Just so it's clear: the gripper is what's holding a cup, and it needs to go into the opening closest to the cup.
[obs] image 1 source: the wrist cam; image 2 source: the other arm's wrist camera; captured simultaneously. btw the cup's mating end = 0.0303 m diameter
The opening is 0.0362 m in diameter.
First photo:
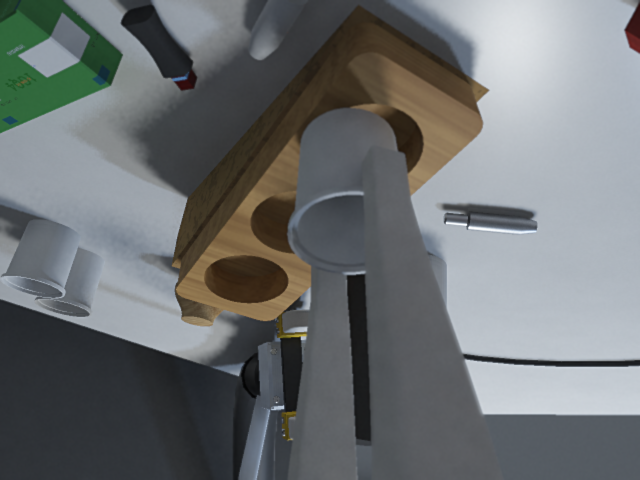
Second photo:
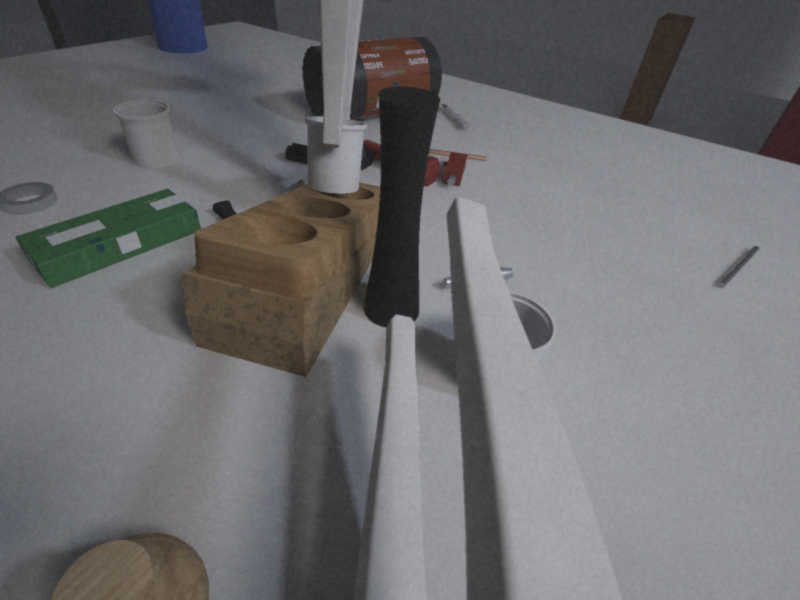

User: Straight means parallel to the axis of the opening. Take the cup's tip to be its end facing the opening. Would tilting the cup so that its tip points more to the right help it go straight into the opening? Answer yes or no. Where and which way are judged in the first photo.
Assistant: no
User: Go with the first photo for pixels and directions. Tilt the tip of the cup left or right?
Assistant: Left
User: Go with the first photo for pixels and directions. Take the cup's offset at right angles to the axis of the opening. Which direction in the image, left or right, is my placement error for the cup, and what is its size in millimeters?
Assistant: Left, 6.1 mm
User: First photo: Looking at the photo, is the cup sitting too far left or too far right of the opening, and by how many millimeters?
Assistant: Too far left, 6.1 mm
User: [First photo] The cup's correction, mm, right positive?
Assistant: 6.1 mm
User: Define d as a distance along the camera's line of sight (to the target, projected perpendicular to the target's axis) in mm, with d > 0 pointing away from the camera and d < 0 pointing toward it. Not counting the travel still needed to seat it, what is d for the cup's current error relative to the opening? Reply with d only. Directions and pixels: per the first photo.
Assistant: -3.6
